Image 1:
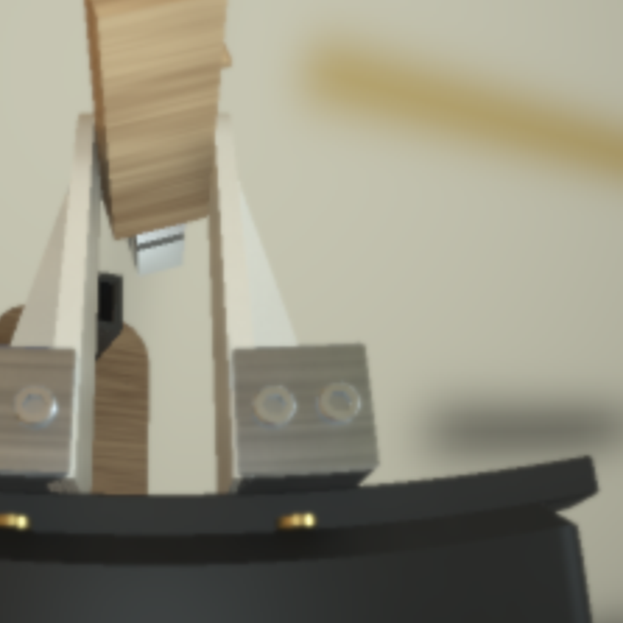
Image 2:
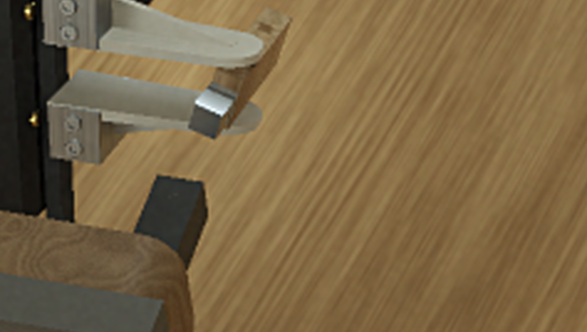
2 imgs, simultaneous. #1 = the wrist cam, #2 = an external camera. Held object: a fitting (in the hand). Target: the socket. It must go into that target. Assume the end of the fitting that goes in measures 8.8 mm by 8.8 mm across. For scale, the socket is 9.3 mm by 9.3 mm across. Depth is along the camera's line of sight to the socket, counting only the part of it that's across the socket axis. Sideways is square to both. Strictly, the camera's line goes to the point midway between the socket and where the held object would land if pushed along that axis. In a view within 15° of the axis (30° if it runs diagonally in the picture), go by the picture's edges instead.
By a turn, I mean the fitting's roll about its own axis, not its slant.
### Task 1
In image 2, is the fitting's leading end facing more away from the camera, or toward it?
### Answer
toward
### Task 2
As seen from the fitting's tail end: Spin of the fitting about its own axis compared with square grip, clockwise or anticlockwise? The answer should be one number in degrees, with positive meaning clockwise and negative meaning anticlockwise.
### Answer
-16
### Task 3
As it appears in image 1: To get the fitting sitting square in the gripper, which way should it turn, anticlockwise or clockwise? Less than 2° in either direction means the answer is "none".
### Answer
clockwise
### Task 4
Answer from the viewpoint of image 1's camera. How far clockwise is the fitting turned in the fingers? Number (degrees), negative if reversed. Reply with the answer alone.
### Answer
-16
